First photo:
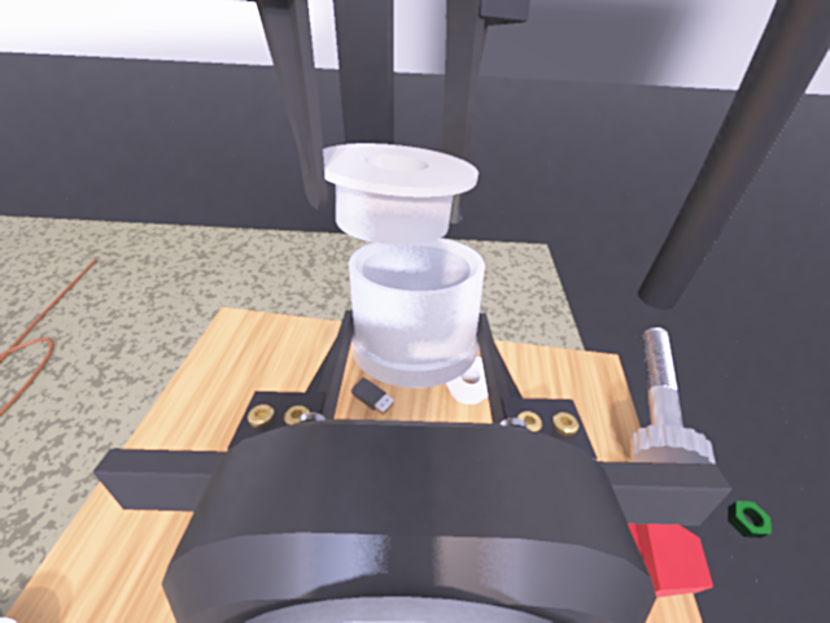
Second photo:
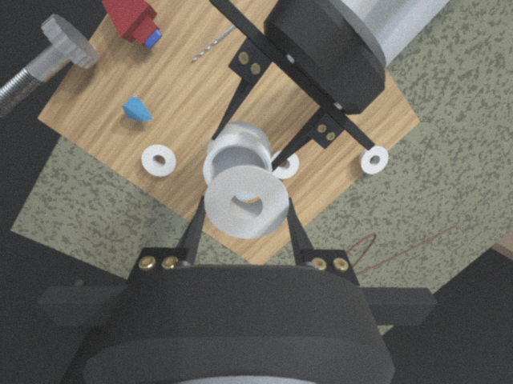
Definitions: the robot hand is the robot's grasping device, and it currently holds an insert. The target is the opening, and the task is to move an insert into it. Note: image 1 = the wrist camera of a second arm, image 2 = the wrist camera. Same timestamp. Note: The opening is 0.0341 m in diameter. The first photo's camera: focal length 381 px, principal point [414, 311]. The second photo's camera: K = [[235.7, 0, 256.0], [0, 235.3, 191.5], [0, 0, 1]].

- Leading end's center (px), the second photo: [248, 190]
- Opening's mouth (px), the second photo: [237, 173]
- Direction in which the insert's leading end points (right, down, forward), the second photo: [0.03, -0.50, 0.87]
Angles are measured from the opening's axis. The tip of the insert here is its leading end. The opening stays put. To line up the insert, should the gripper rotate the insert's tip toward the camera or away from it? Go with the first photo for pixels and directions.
Rotate the tip 2° toward the camera.
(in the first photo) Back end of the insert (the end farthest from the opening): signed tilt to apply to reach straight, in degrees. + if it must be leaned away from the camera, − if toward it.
2°
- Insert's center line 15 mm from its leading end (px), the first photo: [396, 168]
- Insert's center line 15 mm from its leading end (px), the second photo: [246, 204]
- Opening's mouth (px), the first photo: [416, 261]
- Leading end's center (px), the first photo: [392, 221]
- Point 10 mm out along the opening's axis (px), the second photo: [237, 182]
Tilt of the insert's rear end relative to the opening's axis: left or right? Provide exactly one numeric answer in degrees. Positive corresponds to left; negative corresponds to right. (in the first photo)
-5
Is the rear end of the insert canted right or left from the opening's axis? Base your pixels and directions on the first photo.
Right
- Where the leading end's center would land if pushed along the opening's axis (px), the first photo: [393, 262]
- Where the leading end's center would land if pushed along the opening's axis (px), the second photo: [248, 178]
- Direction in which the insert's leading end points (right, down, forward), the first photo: [-0.10, 0.82, 0.56]
